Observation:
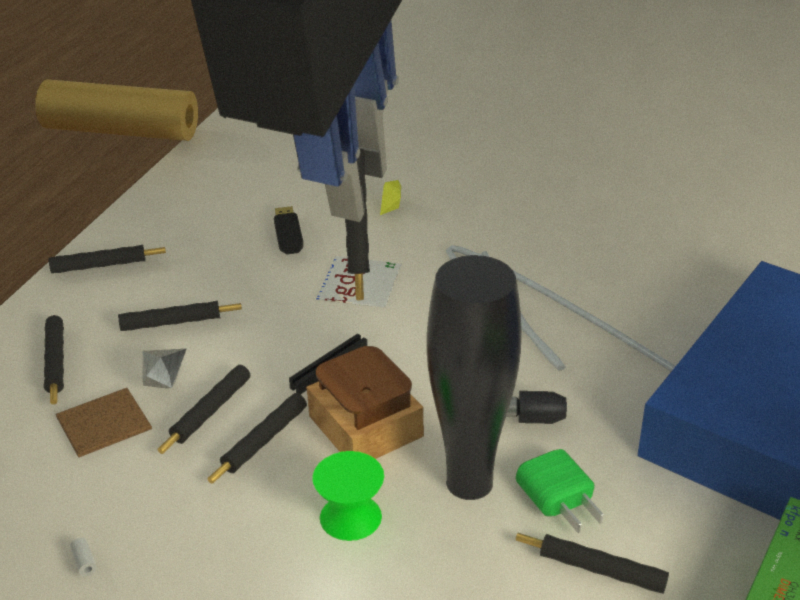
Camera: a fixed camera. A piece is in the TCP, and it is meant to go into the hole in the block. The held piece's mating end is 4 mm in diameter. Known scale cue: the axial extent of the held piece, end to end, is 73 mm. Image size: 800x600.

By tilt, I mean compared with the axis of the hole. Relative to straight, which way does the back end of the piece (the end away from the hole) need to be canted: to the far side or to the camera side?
Camera side

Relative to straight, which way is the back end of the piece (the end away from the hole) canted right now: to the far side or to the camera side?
Far side

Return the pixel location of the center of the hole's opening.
(366, 389)

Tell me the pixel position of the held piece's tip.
(360, 299)

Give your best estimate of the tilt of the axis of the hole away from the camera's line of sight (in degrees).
48°

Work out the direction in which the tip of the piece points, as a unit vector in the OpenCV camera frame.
[0.04, 0.98, 0.17]

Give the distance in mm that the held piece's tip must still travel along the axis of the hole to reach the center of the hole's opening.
58.6 mm

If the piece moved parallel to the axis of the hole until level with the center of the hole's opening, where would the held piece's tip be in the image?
(364, 390)

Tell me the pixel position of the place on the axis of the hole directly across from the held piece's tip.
(362, 299)
